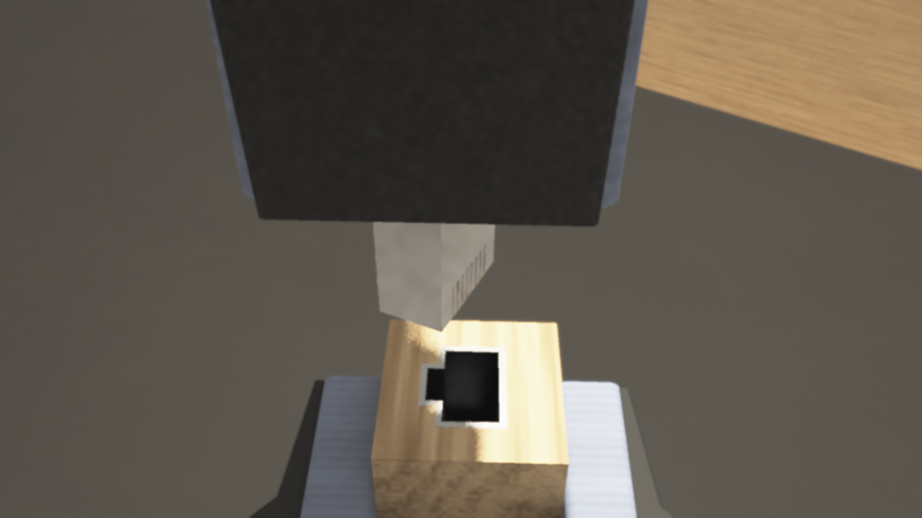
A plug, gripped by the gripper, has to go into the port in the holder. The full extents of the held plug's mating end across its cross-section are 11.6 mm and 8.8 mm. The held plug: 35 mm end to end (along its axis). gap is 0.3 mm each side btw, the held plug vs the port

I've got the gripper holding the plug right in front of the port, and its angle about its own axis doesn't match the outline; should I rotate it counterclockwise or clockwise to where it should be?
Rotate it 24° counterclockwise.

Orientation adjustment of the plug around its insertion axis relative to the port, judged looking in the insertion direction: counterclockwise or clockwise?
counterclockwise

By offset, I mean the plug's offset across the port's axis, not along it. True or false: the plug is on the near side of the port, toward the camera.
True

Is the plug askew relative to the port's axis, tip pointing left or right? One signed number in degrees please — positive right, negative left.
0

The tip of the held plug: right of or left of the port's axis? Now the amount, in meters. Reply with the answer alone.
0.004 m left

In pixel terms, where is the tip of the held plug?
(438, 287)

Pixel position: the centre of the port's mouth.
(471, 385)

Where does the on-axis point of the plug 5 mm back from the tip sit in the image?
(438, 247)

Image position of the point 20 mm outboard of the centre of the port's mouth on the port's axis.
(474, 265)

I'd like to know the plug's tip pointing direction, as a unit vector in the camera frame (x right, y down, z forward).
[0.00, 0.78, 0.63]

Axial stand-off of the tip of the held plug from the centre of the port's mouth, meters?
0.026 m

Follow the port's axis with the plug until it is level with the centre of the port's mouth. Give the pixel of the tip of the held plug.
(440, 452)

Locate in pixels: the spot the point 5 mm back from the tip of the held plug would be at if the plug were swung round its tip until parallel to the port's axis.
(438, 247)
